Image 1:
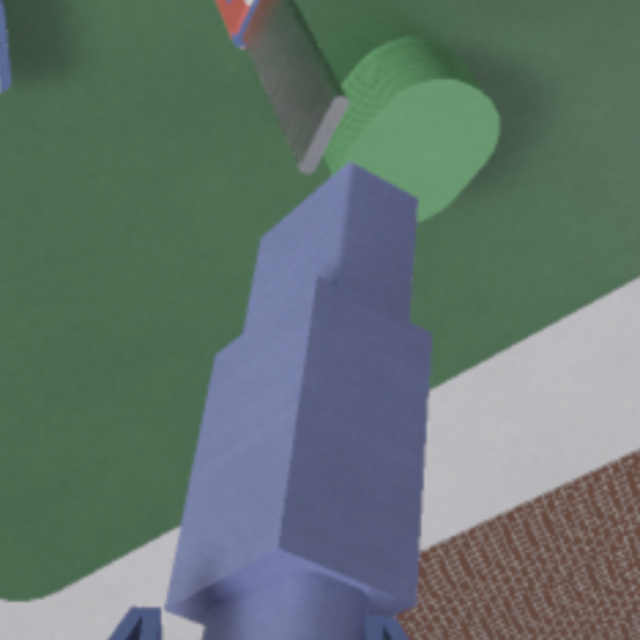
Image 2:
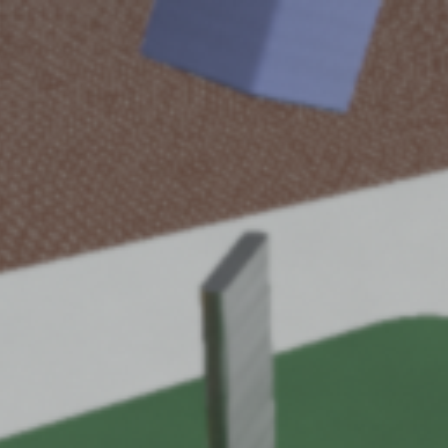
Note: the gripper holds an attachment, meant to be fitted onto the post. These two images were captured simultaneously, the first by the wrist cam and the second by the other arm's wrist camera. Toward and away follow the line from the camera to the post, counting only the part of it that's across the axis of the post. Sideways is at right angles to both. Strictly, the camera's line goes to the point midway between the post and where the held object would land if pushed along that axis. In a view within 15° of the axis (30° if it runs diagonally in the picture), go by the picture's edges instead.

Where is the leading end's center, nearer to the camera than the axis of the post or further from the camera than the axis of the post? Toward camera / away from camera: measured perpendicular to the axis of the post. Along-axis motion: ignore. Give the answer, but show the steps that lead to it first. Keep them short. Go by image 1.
Image 1: leading end at [337, 219], post at [323, 135]
Image 2: leading end at [246, 85], post at [234, 260]
Let g be the gap along the axis, d the offset away from image 1's camera, and s the offset to the right in image 1
s ≈ -3.1 mm
In image 1 it looks 10.5 mm out along the axis: 0.6 g + 0.8 d + 0.01 s = 10.5
In image 2 it looks 14.2 mm out along the axis: 0.91 g + 0.36 d - 0.18 s = 14.2
Solving: g = 13.9 mm, d = 2.7 mm
So: Further

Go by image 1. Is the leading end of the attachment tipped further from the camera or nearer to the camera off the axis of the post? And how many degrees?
6° nearer

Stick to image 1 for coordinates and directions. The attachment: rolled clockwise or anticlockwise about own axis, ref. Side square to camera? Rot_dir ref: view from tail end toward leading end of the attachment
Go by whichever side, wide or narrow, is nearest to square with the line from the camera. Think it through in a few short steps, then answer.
Across its leading end, its midline runs from [302, 200] to [371, 237]
Square to the camera, that would run from [295, 213] to [379, 225]
So it's rolled about 30° clockwise
So: Clockwise

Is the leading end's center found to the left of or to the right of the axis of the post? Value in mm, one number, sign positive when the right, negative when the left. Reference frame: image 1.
-3.1

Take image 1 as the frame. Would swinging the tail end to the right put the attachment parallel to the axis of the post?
Yes

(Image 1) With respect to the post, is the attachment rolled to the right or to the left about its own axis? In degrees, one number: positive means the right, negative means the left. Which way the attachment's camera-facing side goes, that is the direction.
+8

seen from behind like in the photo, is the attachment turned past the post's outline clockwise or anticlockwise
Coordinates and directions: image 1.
clockwise
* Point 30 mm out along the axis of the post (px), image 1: [390, 274]
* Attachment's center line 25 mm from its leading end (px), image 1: [314, 388]
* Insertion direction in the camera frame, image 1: [-0.23, -0.51, 0.83]
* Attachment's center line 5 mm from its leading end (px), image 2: [264, 25]
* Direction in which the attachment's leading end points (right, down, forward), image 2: [-0.31, 0.89, 0.33]
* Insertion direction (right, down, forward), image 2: [0.01, 0.80, 0.61]
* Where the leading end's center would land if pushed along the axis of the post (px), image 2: [251, 241]
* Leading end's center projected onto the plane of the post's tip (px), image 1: [310, 159]

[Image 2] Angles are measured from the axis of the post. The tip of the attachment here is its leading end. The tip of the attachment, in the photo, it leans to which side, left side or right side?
left

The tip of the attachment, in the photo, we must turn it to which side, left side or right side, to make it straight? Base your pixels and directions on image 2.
right
